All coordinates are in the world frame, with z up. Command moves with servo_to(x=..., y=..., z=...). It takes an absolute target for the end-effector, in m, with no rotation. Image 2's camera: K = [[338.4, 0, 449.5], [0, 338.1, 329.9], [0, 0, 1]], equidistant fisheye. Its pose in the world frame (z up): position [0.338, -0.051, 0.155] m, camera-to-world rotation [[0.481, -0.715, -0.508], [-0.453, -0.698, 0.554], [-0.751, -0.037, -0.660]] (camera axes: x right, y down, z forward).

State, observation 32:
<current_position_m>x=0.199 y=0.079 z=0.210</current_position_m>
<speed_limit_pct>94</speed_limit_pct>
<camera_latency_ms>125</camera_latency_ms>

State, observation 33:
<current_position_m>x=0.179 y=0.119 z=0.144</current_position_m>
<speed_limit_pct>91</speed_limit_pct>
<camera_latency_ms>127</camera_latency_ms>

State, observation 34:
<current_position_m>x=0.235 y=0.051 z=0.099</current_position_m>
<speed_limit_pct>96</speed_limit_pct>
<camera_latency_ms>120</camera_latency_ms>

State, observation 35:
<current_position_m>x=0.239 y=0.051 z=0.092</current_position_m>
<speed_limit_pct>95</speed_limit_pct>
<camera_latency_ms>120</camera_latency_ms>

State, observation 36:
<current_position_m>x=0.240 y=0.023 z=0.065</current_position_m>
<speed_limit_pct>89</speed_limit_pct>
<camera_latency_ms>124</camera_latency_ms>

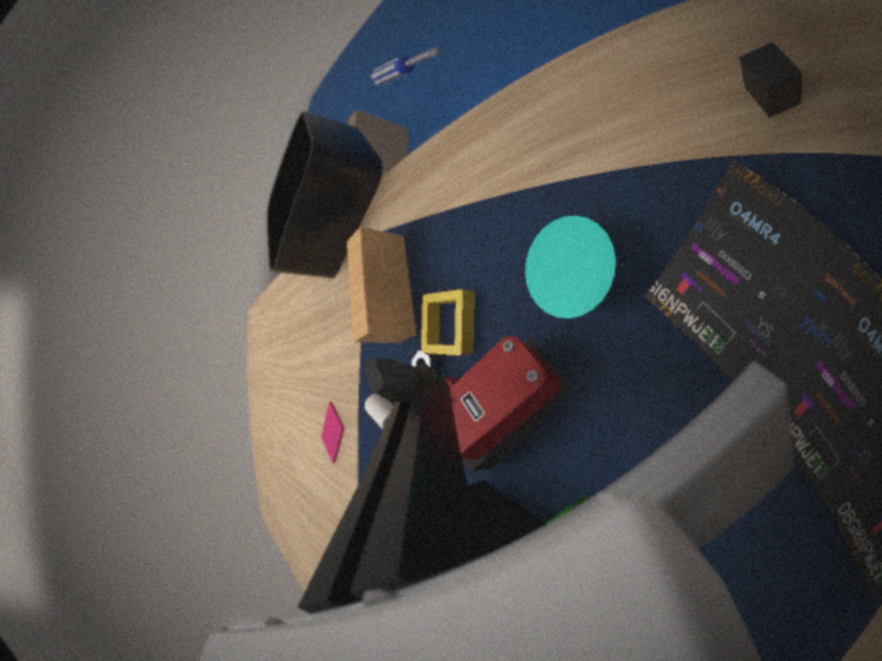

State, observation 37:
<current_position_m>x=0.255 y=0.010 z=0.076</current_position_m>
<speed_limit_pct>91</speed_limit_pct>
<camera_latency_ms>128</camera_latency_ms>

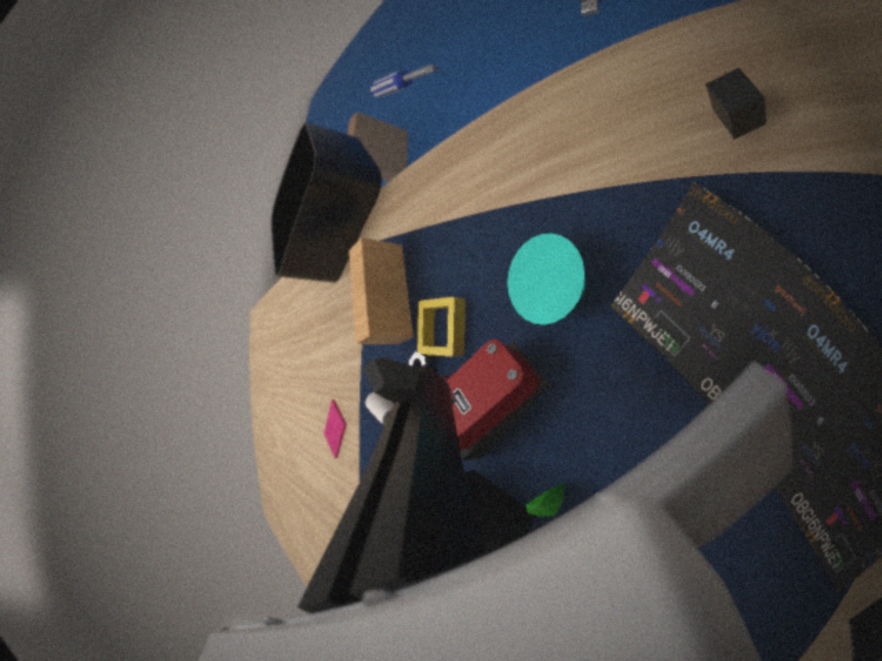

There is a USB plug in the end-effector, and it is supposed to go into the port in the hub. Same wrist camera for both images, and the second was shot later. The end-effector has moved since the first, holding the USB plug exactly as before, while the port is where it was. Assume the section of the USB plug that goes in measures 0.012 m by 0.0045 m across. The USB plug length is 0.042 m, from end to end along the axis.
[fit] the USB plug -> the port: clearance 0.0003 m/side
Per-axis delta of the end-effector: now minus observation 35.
x=0.016 y=-0.041 z=-0.016
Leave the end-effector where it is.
servo_to(x=0.255, y=0.010, z=0.076)
